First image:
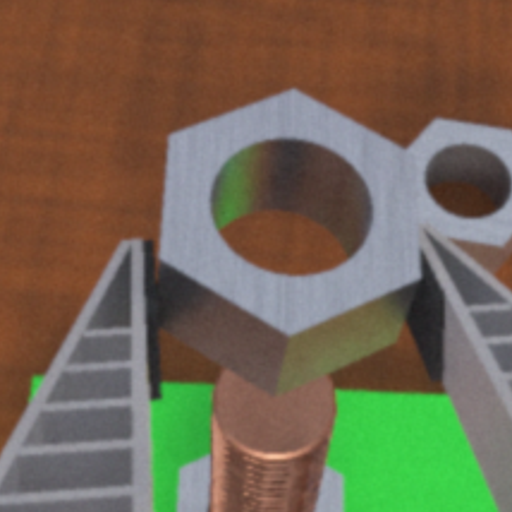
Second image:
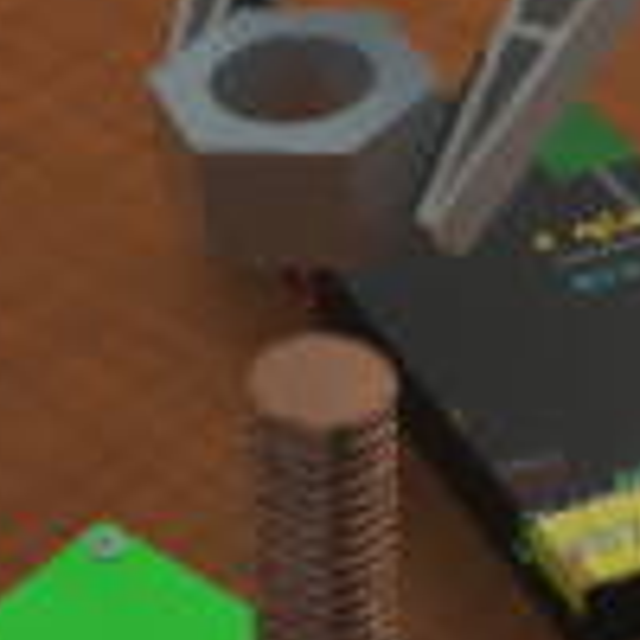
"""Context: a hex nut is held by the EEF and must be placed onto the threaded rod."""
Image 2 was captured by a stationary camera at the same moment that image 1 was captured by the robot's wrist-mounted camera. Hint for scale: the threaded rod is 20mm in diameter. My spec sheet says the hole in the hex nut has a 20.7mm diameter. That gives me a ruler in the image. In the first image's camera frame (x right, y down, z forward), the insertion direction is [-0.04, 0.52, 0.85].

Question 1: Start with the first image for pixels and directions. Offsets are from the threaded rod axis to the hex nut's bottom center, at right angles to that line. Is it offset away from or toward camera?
Away
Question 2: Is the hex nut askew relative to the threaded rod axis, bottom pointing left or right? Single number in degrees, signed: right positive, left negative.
-3
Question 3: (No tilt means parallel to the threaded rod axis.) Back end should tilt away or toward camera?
toward
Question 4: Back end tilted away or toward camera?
away
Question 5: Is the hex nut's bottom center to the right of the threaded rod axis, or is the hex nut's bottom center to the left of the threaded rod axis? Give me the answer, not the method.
left
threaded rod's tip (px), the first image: [274, 398]
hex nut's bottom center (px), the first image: [277, 274]
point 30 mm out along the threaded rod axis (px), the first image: [284, 312]
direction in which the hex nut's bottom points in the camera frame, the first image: [-0.10, 0.56, 0.82]
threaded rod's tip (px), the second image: [321, 377]
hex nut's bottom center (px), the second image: [304, 192]
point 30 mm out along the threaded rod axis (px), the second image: [319, 187]
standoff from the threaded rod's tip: 32.1 mm
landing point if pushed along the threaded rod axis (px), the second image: [306, 398]
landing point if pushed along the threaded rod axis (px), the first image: [267, 370]
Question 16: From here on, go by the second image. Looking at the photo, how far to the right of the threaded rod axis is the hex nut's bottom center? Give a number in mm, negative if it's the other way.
-1.9
